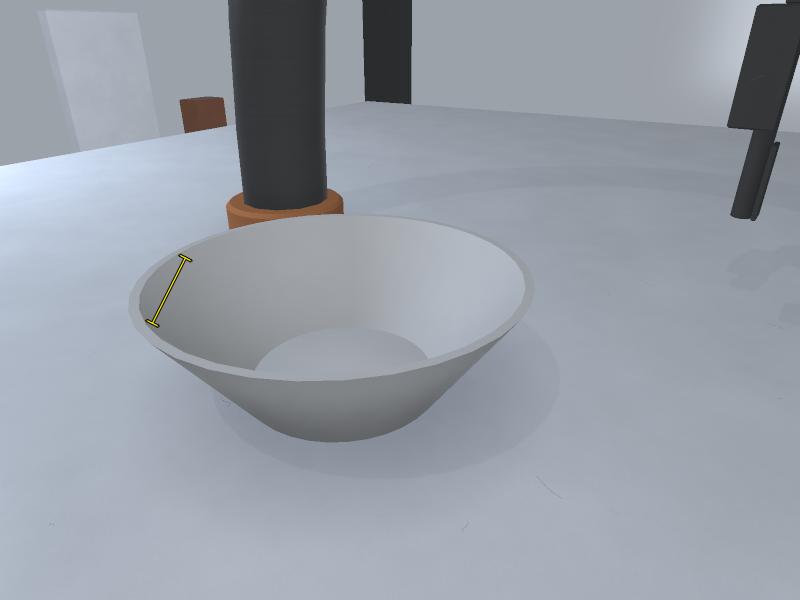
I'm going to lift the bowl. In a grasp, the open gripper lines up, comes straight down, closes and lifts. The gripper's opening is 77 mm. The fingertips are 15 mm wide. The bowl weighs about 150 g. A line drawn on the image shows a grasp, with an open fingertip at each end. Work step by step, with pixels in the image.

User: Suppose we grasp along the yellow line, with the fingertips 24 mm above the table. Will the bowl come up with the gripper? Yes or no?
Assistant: Open fingertips: (185, 257) and (152, 323)
Way in: a finger hits the bowl at (157, 265).
Answer: No
